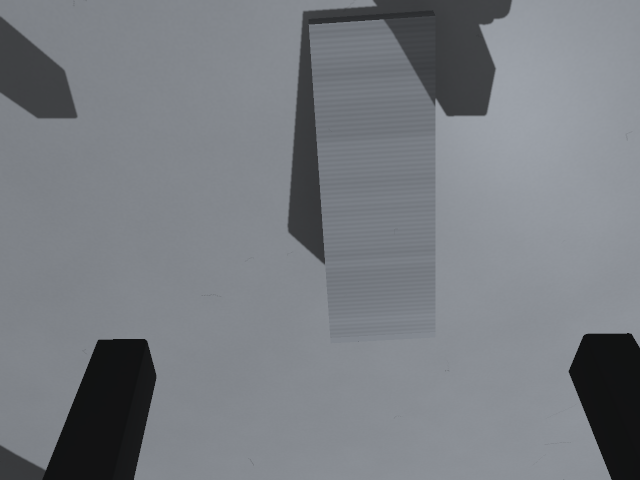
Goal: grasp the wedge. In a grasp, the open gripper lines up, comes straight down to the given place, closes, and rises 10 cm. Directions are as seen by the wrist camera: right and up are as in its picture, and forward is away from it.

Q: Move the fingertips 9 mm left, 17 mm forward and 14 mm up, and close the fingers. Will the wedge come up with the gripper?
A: No.

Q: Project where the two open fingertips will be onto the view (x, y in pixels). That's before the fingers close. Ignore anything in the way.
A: [131, 276] and [500, 272]

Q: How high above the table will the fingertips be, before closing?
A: 29 mm

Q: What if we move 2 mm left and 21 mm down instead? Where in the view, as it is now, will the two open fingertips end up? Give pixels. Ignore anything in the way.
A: [140, 474] and [563, 468]

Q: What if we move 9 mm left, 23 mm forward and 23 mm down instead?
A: [141, 442] and [493, 436]

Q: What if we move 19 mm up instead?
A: [152, 253] and [575, 249]

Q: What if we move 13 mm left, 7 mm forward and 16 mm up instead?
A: [93, 269] and [492, 265]
